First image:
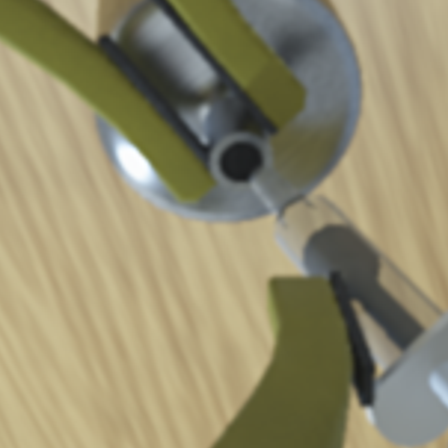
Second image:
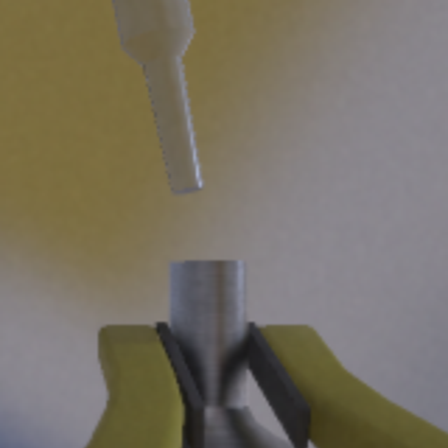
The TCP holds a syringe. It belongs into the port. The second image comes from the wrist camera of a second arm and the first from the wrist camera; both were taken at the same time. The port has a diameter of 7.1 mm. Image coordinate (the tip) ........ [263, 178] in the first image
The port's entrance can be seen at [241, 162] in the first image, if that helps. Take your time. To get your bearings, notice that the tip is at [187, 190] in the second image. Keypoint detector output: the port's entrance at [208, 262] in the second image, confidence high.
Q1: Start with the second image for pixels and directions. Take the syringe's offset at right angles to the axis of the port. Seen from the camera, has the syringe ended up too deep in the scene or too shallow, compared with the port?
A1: Too deep

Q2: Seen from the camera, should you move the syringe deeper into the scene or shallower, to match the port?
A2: Shallower

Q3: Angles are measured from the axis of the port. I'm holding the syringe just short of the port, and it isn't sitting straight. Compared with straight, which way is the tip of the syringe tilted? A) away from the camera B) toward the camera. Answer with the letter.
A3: B

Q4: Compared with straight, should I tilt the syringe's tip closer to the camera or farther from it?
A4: Farther from the camera.

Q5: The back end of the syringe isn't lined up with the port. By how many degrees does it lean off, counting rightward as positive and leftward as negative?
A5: -11°

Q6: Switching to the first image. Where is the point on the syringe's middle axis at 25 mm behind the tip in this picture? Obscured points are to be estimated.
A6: [318, 238]

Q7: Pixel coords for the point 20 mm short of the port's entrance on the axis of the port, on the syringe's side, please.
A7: [252, 211]

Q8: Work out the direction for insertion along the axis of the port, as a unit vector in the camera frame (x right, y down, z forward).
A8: [0.00, -0.42, 0.91]

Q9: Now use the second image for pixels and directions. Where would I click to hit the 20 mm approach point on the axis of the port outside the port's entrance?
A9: [208, 104]

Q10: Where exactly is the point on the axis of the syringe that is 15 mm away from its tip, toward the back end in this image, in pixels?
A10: [165, 78]

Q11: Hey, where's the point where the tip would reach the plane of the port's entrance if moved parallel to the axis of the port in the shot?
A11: [187, 262]

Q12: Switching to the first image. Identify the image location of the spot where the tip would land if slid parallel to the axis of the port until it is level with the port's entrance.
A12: [258, 157]
